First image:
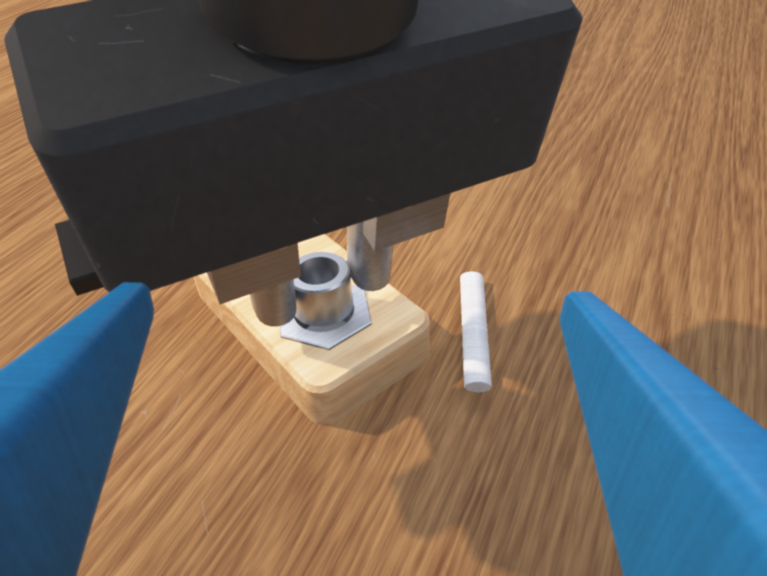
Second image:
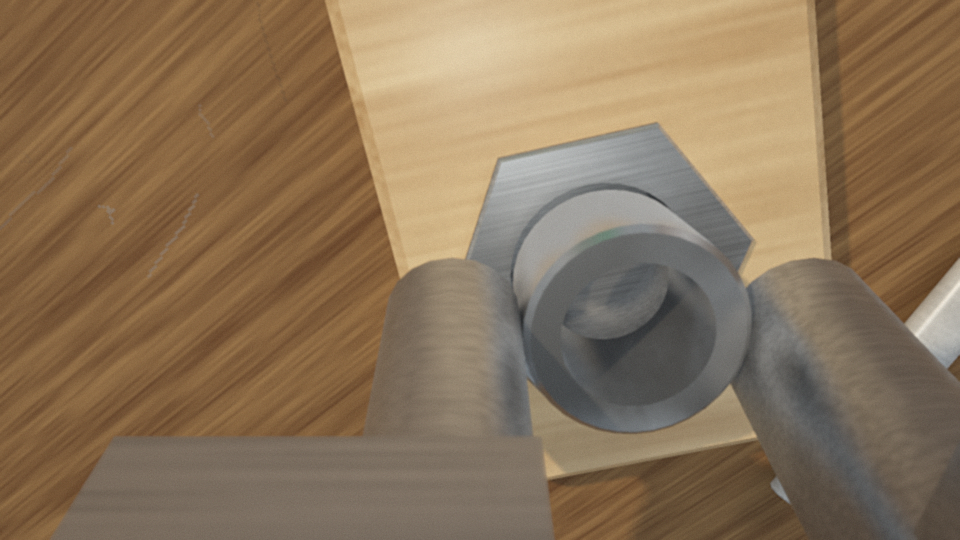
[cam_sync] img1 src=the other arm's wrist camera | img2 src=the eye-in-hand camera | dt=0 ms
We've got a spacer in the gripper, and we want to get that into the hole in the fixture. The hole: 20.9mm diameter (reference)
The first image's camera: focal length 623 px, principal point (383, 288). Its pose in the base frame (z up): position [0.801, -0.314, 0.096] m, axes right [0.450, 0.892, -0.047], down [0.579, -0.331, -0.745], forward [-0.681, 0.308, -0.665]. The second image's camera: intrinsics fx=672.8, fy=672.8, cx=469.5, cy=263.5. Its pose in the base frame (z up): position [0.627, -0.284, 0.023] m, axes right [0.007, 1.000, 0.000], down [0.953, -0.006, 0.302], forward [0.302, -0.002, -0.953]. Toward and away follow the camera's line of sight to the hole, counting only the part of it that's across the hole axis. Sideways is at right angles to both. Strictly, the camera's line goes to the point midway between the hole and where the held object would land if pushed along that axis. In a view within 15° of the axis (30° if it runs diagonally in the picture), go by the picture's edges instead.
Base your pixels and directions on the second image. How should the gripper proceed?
It's lined up and straight, so guide it straight in.
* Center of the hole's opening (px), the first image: (323, 310)
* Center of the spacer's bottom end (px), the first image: (323, 304)
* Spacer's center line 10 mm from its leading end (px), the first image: (319, 282)
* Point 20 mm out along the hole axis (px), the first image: (317, 265)
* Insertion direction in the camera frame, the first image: [0.05, 0.75, 0.66]
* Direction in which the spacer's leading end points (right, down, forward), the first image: [0.05, 0.74, 0.67]
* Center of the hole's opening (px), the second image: (601, 272)
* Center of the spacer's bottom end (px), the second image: (605, 281)
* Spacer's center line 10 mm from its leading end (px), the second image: (625, 315)
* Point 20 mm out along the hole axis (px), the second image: (644, 345)
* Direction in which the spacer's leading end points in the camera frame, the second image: [0.00, -0.30, 0.95]
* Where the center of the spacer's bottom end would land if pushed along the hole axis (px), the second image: (601, 273)
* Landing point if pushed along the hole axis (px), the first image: (324, 310)
